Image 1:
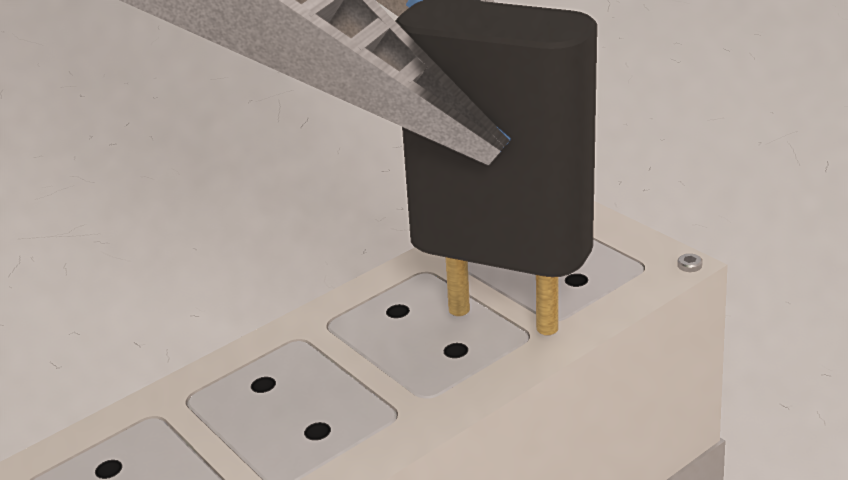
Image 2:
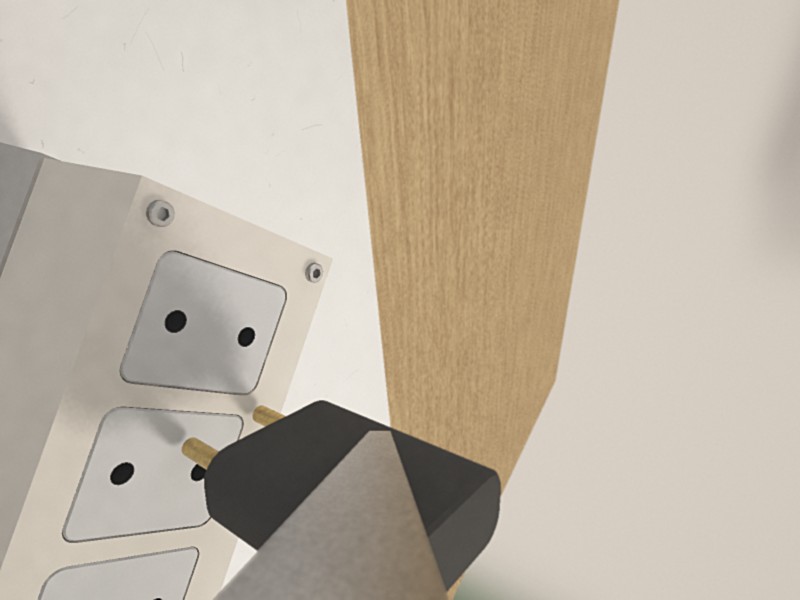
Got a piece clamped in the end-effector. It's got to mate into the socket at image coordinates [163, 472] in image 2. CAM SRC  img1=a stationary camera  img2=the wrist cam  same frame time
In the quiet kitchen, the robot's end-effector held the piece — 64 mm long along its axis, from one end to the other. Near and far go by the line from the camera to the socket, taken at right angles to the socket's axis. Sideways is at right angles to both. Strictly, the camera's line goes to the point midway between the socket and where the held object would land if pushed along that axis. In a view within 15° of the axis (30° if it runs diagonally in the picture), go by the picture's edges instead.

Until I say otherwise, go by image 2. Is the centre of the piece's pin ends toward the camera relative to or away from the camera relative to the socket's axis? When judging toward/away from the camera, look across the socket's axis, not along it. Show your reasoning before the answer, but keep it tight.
Image 2: tip at x=225, y=428, socket at x=163, y=472
Image 1: tip at x=502, y=321, socket at x=426, y=330
Let g be the gap along the axis, d the offset away from image 2's camera, and s the offset downward in image 2
s ≈ -15.0 mm
In image 2 it looks 3.8 mm out along the axis: 0.65 g + 0.76 d + 0.06 s = 3.8
In image 1 it looks -0.1 mm out along the axis: 0.8 g - 0.59 d - 0.07 s = -0.1
Solving: g = 1.9 mm, d = 4.5 mm
Final answer: away
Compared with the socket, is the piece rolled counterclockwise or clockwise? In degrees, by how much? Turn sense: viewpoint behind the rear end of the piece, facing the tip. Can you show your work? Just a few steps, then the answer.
Across its tip, its midline runs from x=180, y=450 to x=265, y=409
Matched to the socket, that would run from x=183, y=426 to x=262, y=430
So it's rolled about 27° counterclockwise
Final answer: 27 degrees counterclockwise
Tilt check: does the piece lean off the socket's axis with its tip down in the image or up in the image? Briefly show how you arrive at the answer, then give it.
Tip at x=225, y=428
50 mm back along its center line: x=388, y=516
If it were straight, that would be at x=383, y=529
The difference has a component of 13.6 px up in the image
At about 5.81 px/mm, that's 13.6 / 5.81 = 2.3 mm
Its rear end leans asin(2.3 / 50) = 3° that way, so its tip points down in the image
Final answer: down
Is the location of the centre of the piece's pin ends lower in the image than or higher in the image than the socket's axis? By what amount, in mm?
15.0 mm higher
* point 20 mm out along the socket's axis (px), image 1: x=415, y=248
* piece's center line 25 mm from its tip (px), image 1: x=499, y=213
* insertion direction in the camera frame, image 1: [0.10, 0.84, 0.54]
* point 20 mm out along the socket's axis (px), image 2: x=214, y=513
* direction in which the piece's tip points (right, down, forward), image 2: [-0.79, -0.18, 0.59]
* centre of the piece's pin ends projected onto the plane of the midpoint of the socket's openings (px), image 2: x=221, y=425
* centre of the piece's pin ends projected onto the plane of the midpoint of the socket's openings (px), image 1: x=503, y=328
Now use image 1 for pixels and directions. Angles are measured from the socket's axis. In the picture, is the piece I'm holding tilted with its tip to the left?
Yes
